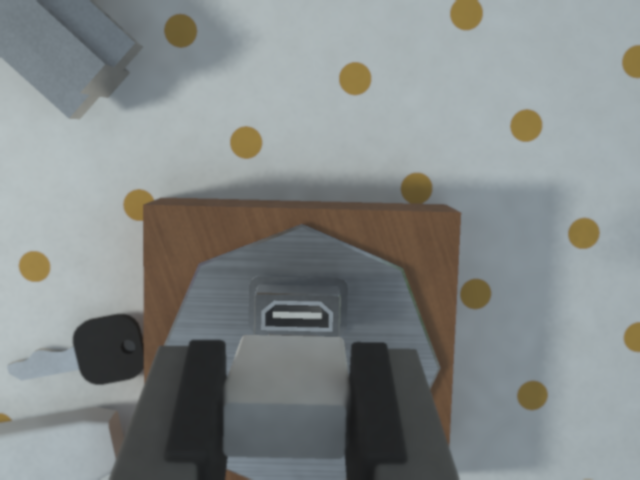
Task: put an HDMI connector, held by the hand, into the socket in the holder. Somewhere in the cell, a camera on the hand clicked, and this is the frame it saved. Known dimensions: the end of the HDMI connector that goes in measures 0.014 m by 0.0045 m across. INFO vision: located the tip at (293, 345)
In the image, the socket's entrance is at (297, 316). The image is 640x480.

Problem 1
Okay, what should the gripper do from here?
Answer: It's lined up and straight, so push it straight in.
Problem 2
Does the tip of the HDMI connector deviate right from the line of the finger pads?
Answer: Yes
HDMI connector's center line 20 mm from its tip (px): (290, 376)
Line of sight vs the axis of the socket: 14°
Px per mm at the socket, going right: 4.3
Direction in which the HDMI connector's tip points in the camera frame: [0.00, -0.14, 0.99]
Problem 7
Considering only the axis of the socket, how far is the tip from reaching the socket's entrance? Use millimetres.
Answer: Hard to tell when looking along the axis: roughly 20 to 39 mm. A look from the side would settle it.
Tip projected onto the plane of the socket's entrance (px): (296, 316)
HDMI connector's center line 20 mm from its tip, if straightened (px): (290, 376)
